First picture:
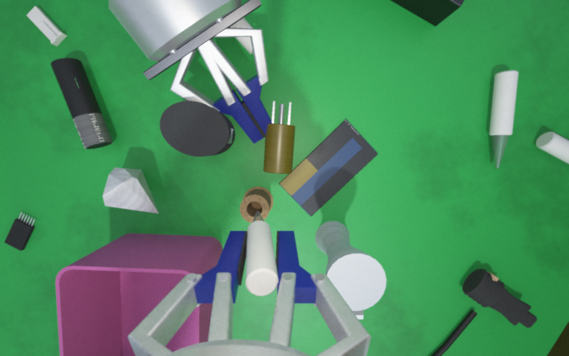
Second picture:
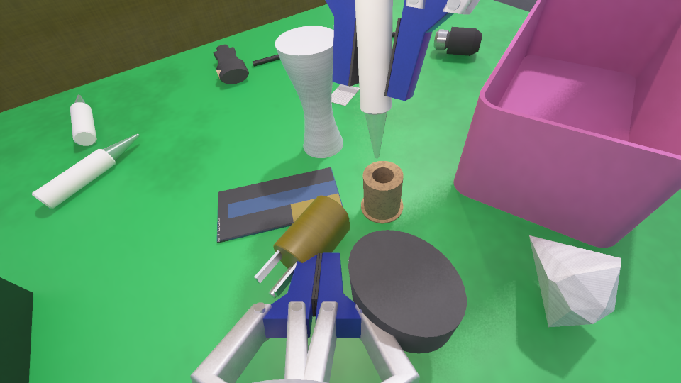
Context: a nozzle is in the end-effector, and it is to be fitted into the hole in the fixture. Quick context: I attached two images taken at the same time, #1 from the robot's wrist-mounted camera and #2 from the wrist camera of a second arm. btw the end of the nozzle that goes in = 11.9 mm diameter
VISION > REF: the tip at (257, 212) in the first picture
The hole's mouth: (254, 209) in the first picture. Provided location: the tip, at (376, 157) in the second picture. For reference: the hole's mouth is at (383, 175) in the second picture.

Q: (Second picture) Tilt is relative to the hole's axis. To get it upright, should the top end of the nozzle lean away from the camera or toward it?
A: toward
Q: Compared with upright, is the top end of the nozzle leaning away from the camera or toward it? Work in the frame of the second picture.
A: away
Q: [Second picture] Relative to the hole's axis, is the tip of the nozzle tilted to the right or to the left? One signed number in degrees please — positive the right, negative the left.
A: +2
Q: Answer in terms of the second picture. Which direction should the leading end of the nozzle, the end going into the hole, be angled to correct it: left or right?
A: left
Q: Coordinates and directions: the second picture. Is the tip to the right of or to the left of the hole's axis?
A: left
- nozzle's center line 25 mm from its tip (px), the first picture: (258, 228)
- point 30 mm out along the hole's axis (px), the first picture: (249, 219)
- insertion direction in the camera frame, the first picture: [0.00, -0.12, 0.99]
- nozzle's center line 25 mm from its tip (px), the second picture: (375, 114)
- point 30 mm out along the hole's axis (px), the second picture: (384, 135)
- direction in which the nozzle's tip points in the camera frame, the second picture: [0.07, 0.79, 0.61]
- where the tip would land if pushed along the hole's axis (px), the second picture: (376, 173)
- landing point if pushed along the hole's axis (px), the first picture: (259, 208)
